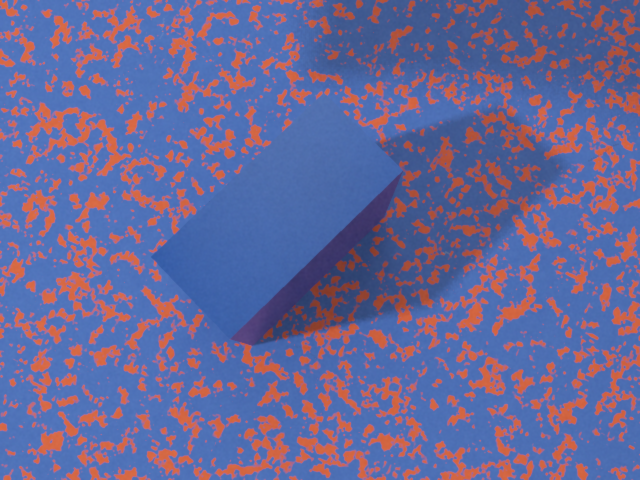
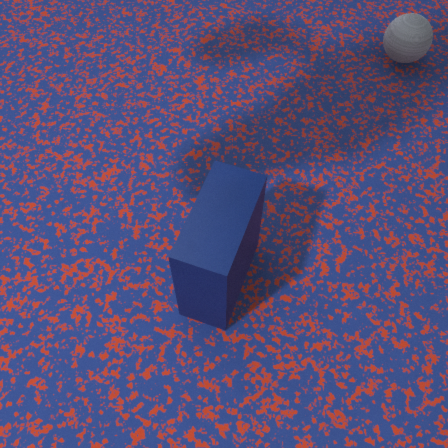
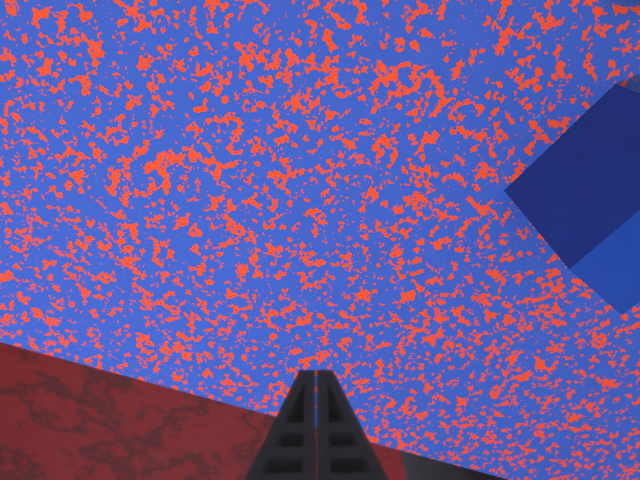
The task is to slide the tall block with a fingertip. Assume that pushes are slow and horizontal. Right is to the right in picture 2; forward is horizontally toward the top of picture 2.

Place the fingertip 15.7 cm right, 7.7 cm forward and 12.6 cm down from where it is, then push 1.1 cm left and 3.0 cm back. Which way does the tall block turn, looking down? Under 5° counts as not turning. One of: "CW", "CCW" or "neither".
CW
